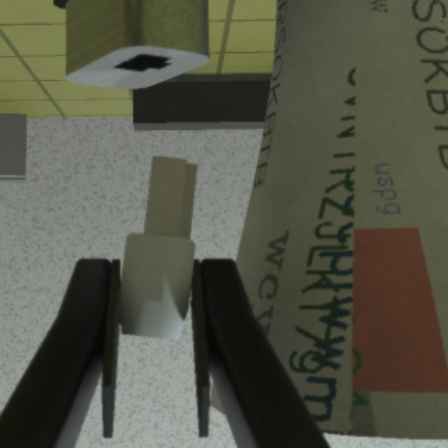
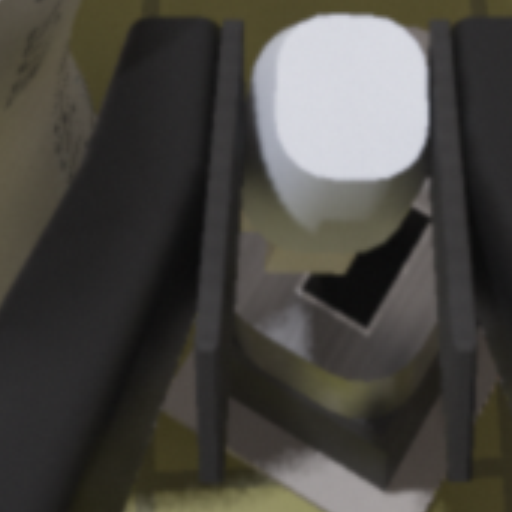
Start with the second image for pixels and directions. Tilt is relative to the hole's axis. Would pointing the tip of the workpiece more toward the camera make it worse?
No
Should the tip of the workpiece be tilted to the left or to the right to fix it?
The tip should be tilted to the right.
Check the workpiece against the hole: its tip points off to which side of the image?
Left
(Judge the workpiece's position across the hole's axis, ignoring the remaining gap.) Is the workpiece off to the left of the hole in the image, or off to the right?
It's off to the left.
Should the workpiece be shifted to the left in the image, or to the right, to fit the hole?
It should be shifted to the right.
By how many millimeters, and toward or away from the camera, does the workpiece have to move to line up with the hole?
1.4 mm away from the camera.
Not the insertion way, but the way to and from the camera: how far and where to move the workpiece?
1.4 mm farther from the camera
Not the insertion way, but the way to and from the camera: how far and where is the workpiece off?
1.4 mm too close to the camera
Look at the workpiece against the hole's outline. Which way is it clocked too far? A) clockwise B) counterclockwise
B
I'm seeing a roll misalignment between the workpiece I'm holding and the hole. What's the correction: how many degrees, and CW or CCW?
31° CW
